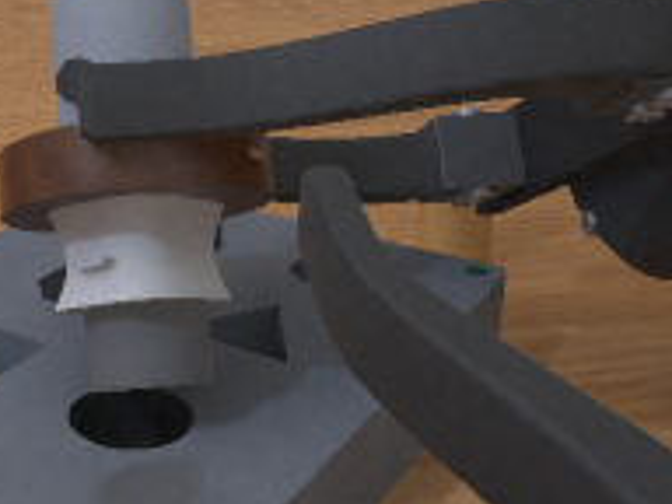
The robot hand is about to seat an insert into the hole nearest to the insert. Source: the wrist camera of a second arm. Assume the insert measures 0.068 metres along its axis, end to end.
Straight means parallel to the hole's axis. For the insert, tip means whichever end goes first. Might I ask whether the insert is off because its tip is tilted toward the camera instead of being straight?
Yes
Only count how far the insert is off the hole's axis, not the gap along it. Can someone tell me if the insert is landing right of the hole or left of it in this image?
It's landing right of it.
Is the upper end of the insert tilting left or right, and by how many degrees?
Left, 6 degrees
